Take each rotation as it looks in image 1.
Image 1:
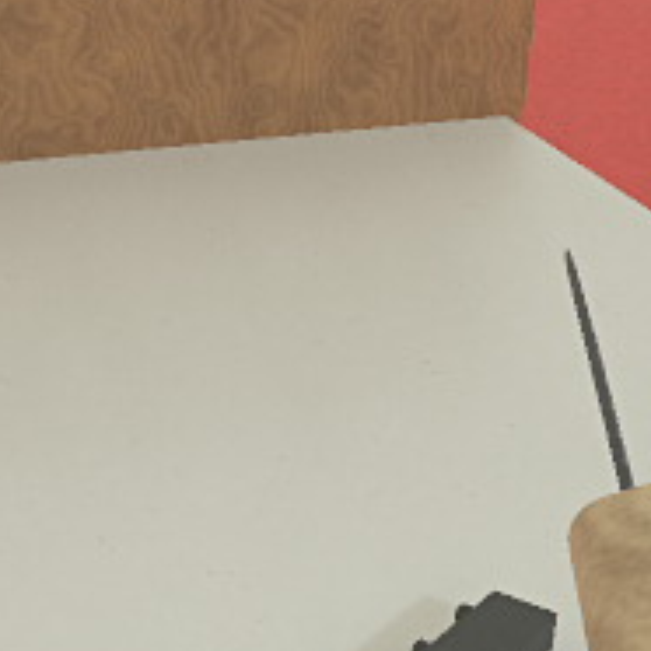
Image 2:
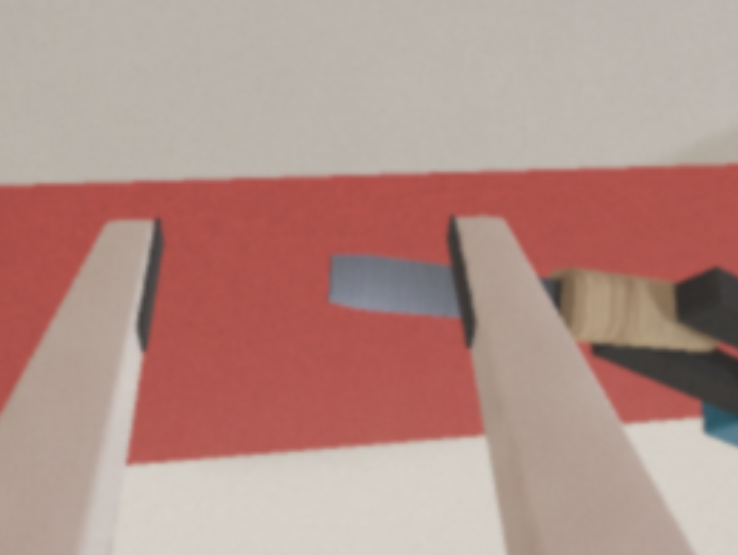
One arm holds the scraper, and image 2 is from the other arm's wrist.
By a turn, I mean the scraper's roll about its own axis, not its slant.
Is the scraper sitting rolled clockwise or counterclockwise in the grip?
counterclockwise
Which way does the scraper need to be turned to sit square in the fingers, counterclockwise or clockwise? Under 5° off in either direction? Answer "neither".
clockwise
